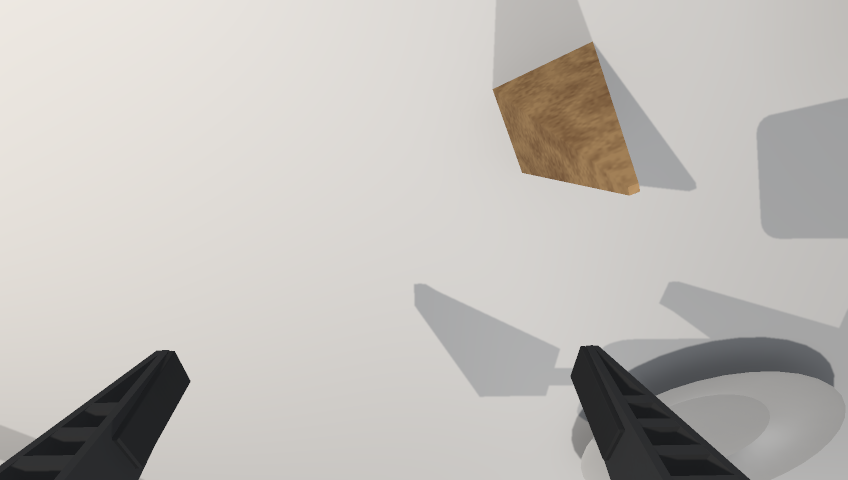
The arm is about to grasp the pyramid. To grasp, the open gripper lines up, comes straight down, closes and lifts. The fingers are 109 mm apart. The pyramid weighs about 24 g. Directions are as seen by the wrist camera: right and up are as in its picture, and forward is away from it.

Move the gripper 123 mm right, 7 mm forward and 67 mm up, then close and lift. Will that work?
No
